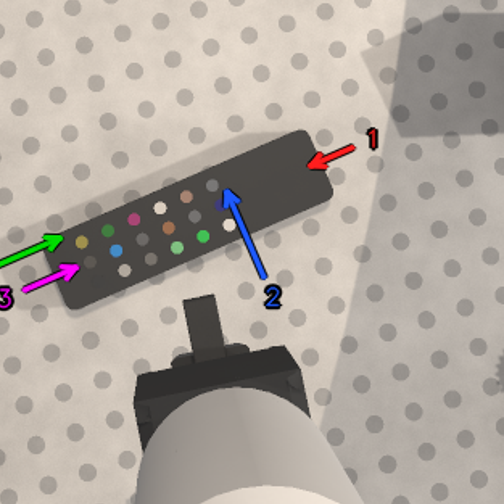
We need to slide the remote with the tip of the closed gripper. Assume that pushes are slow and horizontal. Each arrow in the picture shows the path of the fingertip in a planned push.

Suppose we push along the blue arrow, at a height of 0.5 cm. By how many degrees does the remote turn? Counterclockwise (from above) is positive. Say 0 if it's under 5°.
23
